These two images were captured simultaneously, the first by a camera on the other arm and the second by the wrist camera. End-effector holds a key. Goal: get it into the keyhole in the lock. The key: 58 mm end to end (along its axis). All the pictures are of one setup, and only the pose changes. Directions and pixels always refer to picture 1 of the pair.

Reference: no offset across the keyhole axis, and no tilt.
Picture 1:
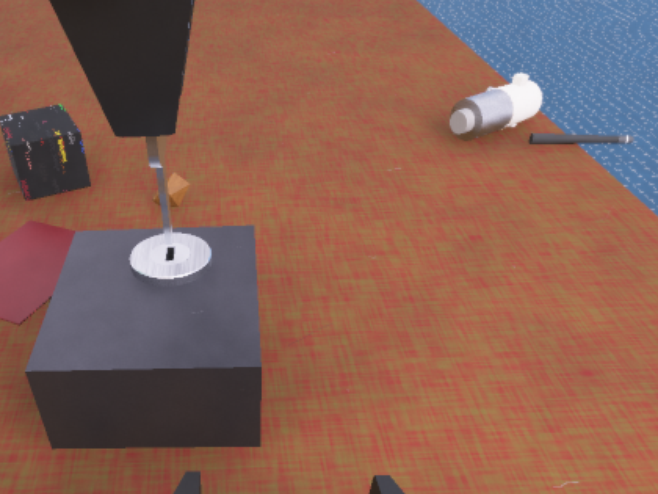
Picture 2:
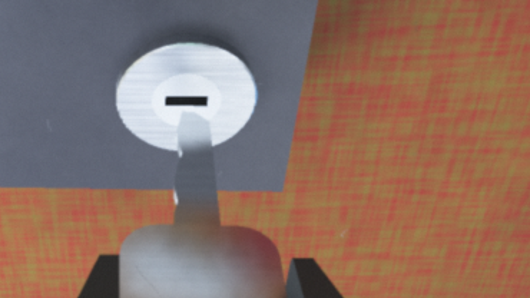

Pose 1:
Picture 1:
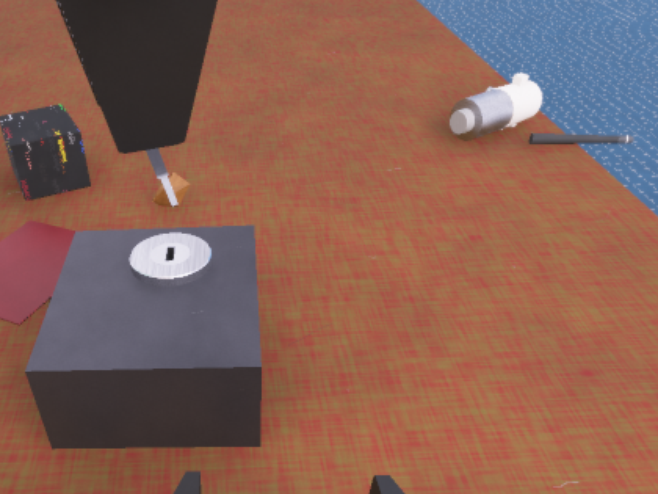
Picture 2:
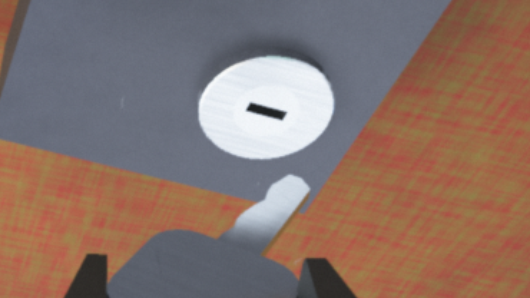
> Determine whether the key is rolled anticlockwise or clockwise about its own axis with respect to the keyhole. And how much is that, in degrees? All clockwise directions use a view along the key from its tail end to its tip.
Anticlockwise, 17.8°
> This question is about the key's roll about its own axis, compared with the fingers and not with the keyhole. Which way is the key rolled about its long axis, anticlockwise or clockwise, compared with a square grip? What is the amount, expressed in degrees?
Clockwise, 4.3°
